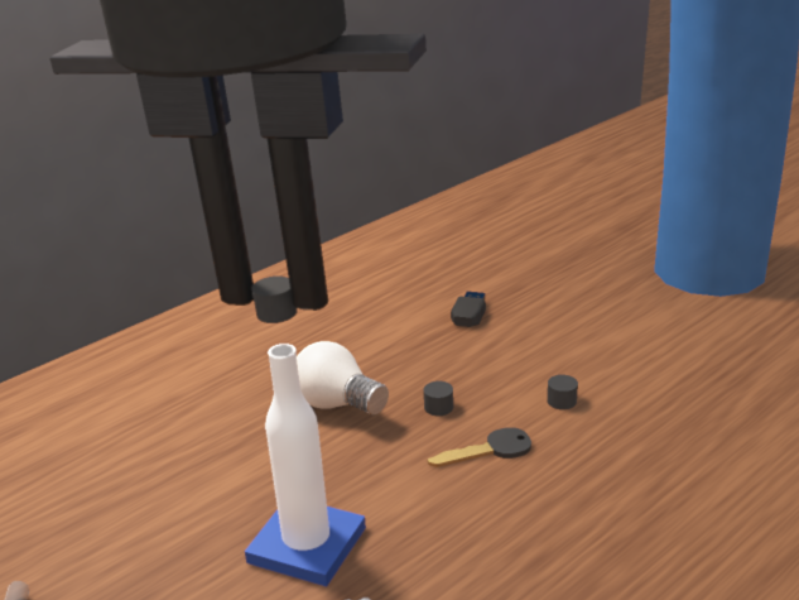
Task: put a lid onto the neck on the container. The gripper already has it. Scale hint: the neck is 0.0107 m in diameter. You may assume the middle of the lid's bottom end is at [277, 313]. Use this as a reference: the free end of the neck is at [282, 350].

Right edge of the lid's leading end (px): [297, 310]
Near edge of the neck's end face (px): [282, 357]
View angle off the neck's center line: 59°
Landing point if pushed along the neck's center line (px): [281, 350]
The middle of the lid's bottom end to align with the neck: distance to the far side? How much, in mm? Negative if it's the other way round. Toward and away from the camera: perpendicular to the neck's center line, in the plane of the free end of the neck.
0.1
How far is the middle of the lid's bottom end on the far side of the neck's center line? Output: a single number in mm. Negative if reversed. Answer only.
-0.1
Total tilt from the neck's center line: 2°
